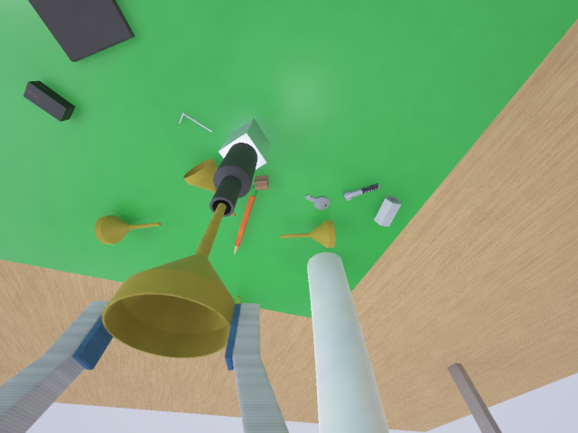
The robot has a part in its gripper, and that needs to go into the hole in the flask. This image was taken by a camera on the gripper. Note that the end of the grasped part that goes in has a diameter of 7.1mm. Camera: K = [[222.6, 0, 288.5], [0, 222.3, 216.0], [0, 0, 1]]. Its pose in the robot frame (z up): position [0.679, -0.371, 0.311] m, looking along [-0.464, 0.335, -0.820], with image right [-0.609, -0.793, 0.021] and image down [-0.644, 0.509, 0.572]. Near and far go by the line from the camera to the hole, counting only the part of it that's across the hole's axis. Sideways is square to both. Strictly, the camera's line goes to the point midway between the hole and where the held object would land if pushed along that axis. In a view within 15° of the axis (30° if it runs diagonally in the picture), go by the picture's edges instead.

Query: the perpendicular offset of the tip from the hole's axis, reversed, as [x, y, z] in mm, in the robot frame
[-1.4, 2.6, 0.0]
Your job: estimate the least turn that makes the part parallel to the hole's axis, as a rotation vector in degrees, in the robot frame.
[0, 0, 0]
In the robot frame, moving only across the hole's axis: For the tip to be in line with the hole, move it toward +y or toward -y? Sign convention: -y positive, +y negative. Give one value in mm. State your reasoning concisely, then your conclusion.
Move to the right ≈ 0.1 mm, along [-0.91, -0.42, 0.00]
Move further from the camera ≈ 2.9 mm, along [-0.42, 0.91, 0.00]
y: 0.1 × -0.42 + 2.9 × 0.91 = 2.6 mm
Final answer: -2.6
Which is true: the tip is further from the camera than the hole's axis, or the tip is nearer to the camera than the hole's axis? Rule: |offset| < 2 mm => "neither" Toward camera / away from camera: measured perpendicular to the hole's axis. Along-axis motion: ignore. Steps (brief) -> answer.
Tip at (222, 206), hole at (221, 207)
Gap along the axis ≈ 2.8 mm
Pushed straight in, it lands at (222, 204)
Its miss has a component of 3.4 px nearer to the camera
Scale that way ≈ 1.15 px/mm
Offset = 3.4 / 1.15 = 3.0 mm
Final answer: nearer
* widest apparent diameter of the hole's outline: 19 px
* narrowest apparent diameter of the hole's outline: 15 px
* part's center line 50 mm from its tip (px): (200, 258)
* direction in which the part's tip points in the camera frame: [-0.02, -0.57, 0.82]
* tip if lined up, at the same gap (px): (220, 209)
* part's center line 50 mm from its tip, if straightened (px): (200, 258)
